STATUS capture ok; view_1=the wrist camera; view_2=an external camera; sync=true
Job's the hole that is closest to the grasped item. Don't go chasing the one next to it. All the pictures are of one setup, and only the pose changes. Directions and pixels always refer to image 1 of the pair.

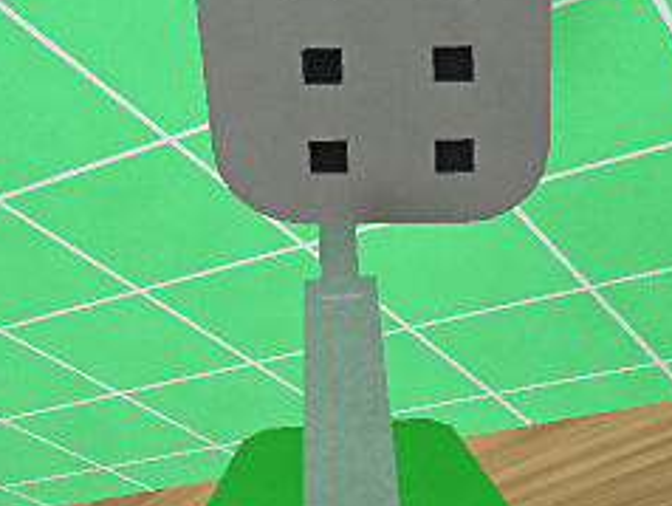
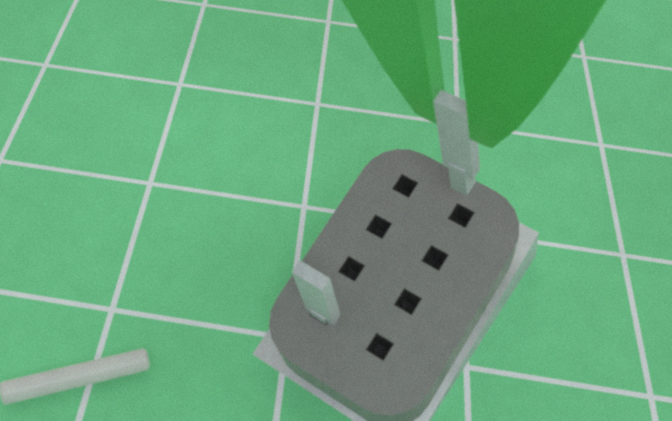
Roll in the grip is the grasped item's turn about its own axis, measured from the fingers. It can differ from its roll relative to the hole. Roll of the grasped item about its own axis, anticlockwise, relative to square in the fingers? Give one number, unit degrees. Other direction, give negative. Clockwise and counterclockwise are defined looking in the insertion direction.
0
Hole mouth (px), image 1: (328, 157)
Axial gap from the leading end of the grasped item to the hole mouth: 9.7 mm

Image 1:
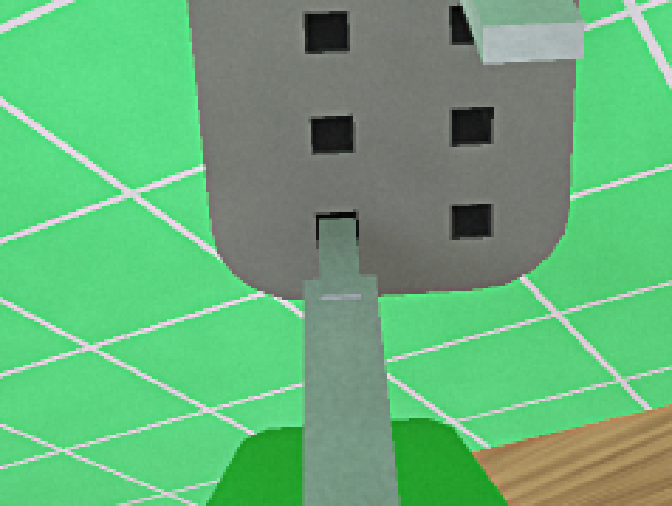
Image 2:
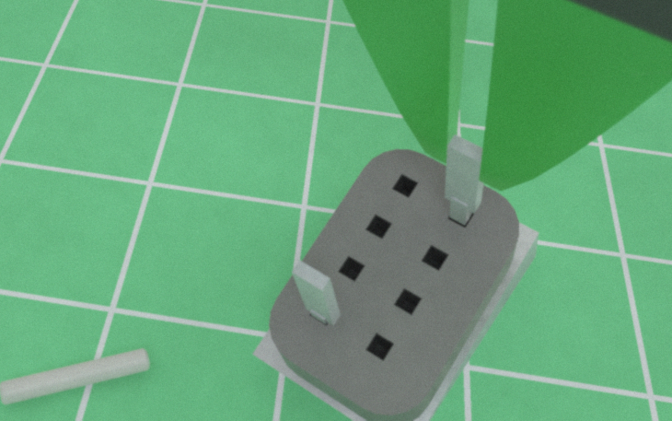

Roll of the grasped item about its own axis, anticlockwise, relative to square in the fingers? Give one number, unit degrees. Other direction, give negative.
0
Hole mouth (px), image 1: (337, 229)
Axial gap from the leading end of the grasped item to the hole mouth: 0.5 mm
